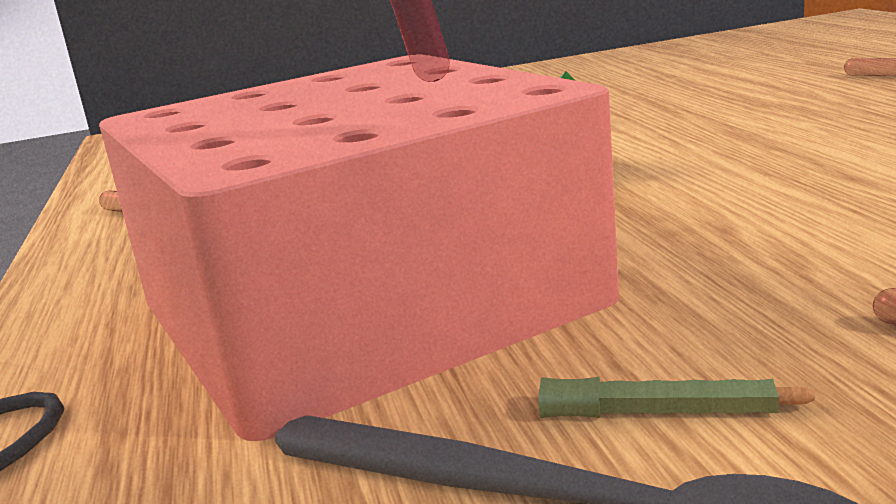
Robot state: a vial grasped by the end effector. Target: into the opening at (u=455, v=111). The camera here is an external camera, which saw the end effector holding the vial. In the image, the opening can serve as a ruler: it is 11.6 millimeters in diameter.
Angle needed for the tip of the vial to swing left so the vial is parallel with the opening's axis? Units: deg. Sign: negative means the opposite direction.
11

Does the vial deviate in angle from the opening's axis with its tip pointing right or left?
right

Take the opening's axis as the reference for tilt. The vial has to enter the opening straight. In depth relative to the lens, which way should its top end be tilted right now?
Away from the lens

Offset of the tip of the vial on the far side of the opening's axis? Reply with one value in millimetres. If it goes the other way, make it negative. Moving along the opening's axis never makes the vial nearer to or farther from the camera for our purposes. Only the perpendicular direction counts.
-15

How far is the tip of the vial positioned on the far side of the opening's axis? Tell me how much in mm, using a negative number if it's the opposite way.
-15

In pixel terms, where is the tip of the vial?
[436, 80]

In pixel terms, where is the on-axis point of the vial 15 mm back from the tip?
[418, 25]

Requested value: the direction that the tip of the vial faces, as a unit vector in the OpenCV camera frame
[0.30, 0.86, 0.41]

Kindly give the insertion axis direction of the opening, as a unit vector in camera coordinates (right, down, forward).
[0.12, 0.92, 0.37]

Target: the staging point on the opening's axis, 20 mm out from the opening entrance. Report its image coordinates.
[447, 40]

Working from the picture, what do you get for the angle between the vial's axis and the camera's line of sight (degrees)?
76

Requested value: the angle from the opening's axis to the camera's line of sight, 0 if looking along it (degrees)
77

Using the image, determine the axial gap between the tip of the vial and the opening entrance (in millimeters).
12

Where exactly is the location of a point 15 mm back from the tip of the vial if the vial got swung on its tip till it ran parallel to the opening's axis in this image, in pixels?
[429, 22]

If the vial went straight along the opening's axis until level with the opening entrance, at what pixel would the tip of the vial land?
[441, 125]
